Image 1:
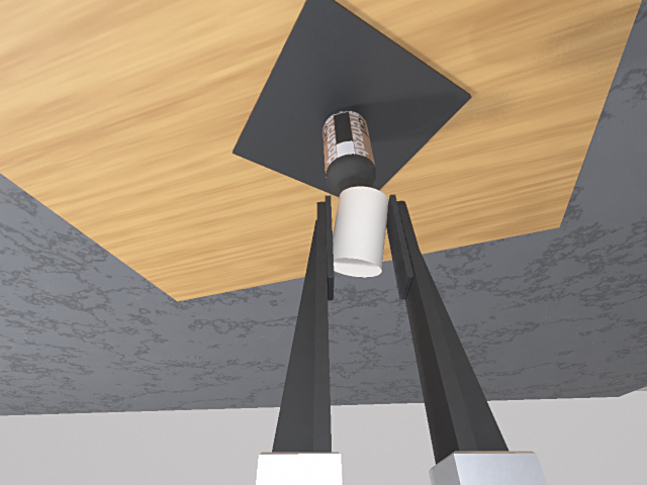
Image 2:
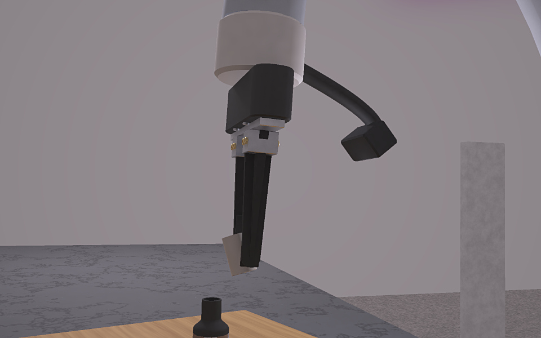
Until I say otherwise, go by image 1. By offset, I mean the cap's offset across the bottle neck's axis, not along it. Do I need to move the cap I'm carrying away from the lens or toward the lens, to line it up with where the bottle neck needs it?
I need to move it away from the lens.
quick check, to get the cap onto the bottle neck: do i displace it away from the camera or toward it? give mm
away from the camera, 25 mm
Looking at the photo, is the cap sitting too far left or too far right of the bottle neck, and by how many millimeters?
Too far right, 4 mm
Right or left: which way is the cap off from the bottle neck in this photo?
It's off to the right.
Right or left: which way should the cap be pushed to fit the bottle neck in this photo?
It should be pushed to the left.
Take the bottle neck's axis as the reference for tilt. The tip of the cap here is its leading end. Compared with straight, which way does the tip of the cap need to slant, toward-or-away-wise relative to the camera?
Away from the camera
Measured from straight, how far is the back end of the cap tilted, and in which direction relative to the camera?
12°, away from the camera
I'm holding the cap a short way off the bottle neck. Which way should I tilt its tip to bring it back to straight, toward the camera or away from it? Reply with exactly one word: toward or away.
away
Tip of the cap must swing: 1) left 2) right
1
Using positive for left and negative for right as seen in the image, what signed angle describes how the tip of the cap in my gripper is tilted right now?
-14°
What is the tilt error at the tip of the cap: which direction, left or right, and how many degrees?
Right, 14°
